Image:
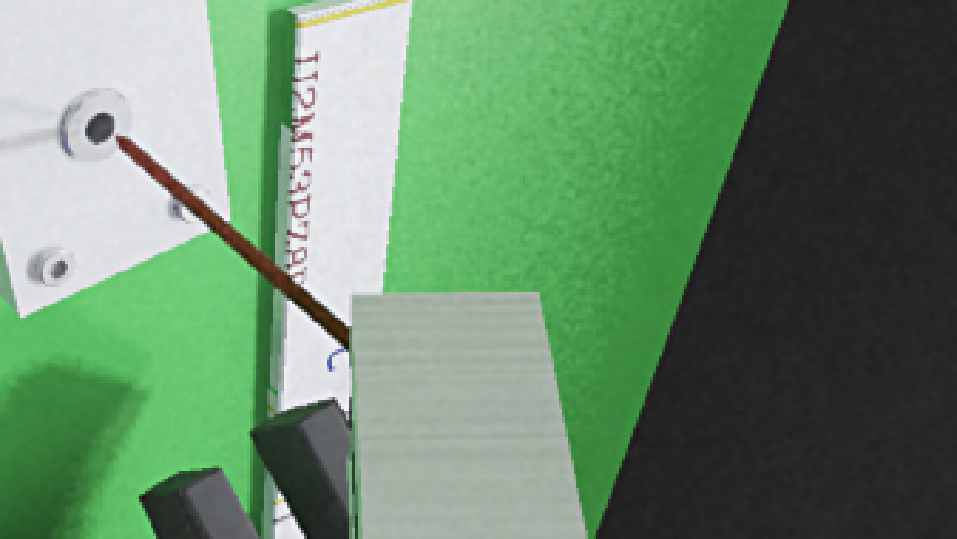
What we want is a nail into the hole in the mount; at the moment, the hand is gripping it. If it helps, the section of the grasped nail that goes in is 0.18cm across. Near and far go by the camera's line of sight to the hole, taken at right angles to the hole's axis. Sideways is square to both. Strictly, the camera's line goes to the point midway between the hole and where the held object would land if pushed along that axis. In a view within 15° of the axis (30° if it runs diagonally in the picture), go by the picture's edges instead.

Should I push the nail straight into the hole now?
Not yet. Tilt the nail's back end 6° farther from the camera, pivoting on its tip. Then guide it straight in.
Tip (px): [115, 135]
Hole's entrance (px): [100, 128]
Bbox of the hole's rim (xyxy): [85, 112, 115, 144]
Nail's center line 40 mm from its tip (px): [298, 295]
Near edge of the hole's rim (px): [89, 119]
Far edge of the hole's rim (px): [110, 137]
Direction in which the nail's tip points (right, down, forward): [-0.52, -0.46, 0.72]
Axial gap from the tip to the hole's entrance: 3 mm
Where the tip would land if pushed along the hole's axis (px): [103, 125]
